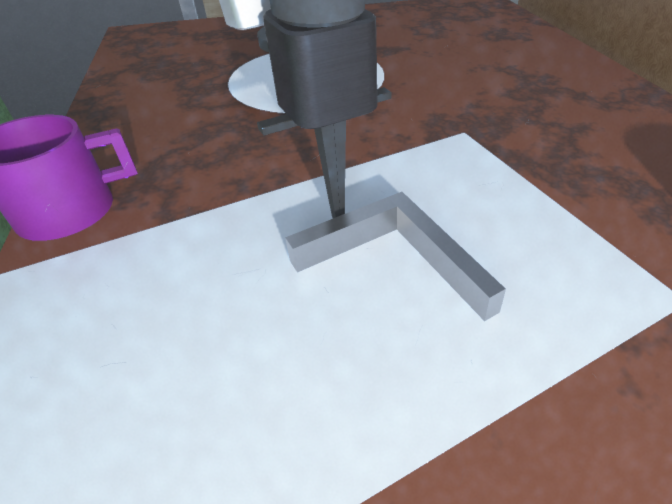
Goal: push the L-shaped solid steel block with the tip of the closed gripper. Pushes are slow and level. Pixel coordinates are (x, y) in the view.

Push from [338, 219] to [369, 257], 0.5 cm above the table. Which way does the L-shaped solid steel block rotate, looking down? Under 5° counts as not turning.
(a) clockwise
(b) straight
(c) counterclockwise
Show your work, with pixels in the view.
In the view, it goes mostly down.
The center of mass is at [398, 242]. Projected to the push's height, it's at [398, 250].
The push's line passes left of the center of mass.
Pushing down, left of the center of mass, turns it counterclockwise.
Answer: c
